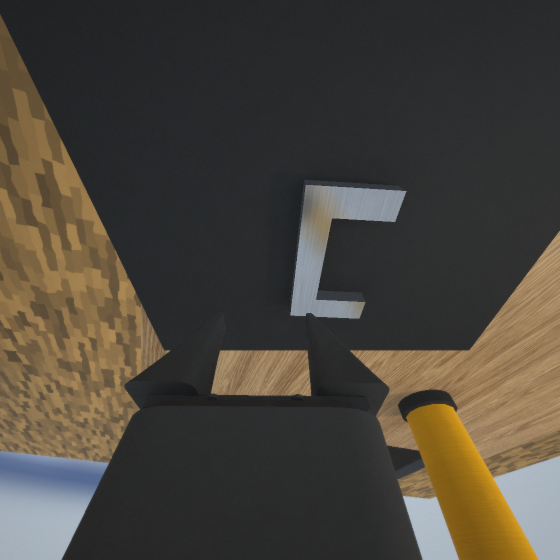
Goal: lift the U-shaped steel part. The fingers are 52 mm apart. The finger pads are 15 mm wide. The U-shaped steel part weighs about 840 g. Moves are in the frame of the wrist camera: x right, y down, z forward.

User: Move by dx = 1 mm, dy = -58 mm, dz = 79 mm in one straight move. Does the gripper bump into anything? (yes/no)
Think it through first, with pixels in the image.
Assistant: Path of the gripper's tip: (265, 320) to (270, 247)
Height above the table: 103 mm to 5 mm
After 87 mm, a finger hits the U-shaped steel part at (297, 258).
Answer: yes

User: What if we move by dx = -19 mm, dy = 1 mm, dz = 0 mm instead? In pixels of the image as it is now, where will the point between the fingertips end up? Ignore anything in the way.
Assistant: (235, 322)

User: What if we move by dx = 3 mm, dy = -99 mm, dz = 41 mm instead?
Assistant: (271, 190)

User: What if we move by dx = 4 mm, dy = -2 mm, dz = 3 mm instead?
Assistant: (270, 315)

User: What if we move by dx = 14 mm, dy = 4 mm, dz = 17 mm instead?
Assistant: (285, 321)

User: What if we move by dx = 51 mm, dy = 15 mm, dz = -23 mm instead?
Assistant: (355, 355)

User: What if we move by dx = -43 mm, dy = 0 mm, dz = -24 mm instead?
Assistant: (182, 327)

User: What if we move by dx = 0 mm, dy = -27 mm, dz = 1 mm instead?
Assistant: (265, 278)

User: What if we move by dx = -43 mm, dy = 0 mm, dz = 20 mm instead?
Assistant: (208, 315)
